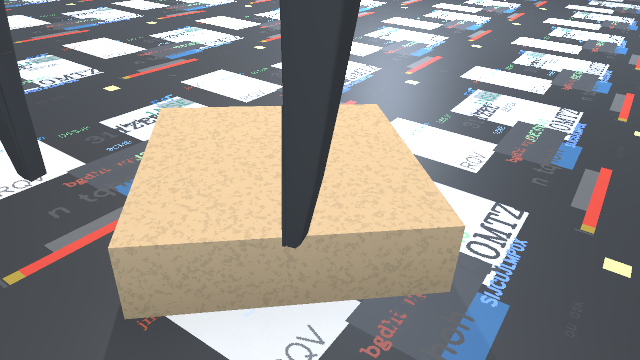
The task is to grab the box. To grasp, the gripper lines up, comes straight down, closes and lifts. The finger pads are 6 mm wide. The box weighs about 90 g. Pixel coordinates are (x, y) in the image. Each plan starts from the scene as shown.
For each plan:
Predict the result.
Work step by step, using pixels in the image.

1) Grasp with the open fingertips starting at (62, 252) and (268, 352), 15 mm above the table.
Way in: clear.
The fingers overlap it by 14 mm from their tips.
They only catch its edge, so the first finger pushes it aside.
Answer: A finger catches its edge, and pushes it aside.

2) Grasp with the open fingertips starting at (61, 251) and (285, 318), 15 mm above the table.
Way in: clear.
The fingers overlap it by 14 mm from their tips.
They meet a corner or a slope.
That's too steep for friction to hold.
Answer: It slips out as the fingers close.
